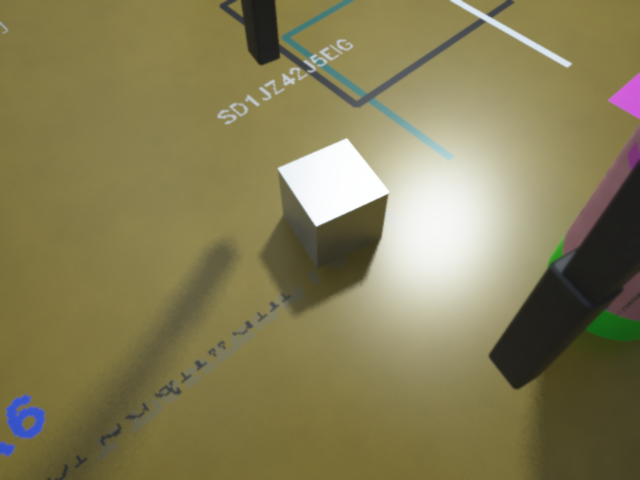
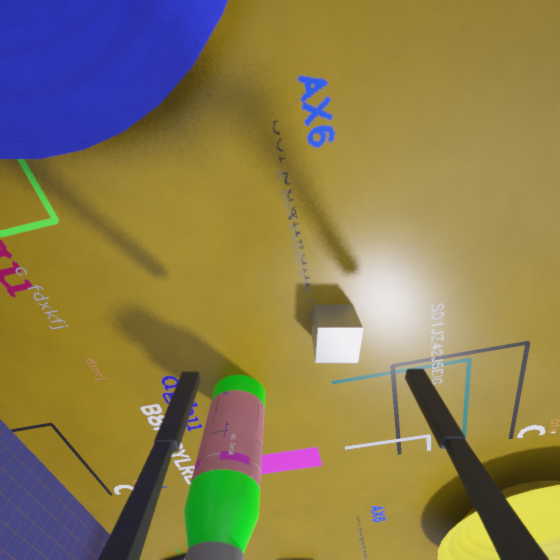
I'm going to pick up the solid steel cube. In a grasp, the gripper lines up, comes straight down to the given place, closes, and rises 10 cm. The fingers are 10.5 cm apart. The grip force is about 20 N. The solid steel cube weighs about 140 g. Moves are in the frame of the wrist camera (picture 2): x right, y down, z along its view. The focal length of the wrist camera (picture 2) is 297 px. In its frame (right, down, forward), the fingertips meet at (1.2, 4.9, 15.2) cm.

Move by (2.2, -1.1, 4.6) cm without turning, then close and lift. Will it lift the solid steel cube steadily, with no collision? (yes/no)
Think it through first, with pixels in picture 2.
Open fingertips: (251, 338) and (408, 335)
Their height above the table: 0.9 cm
Way in: clear.
The fingers overlap it by 1.7 cm from their tips.
Width at the pads: 2.5 cm
Once gripped, the pads press on it head-on.
Weight: about 140 g
Center of mass: (335, 332), 0.7 cm horizontally from the middle of where it's gripped
The pads can hold that.
Answer: yes

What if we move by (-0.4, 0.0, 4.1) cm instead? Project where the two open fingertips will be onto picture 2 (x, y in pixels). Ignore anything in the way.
(210, 355) and (372, 353)

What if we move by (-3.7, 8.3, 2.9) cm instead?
(152, 496) and (324, 495)

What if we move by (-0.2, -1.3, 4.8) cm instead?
(216, 333) and (371, 331)

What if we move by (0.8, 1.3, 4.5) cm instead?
(230, 373) and (389, 371)

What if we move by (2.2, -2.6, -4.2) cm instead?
(227, 343) and (512, 339)

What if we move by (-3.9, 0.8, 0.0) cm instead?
(123, 391) and (328, 388)

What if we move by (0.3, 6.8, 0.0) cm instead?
(205, 507) and (410, 505)

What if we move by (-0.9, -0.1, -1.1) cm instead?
(174, 381) and (395, 378)
